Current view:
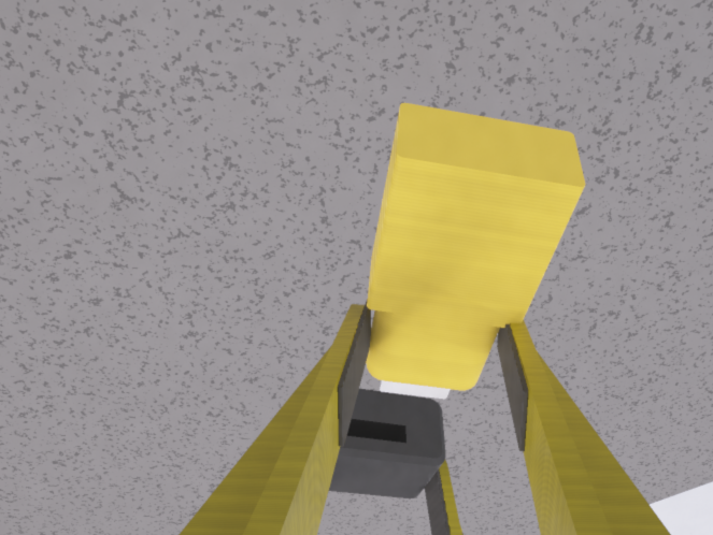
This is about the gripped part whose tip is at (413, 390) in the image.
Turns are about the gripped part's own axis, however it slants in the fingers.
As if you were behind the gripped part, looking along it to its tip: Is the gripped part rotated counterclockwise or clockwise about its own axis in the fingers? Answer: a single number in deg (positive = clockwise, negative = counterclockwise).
-1
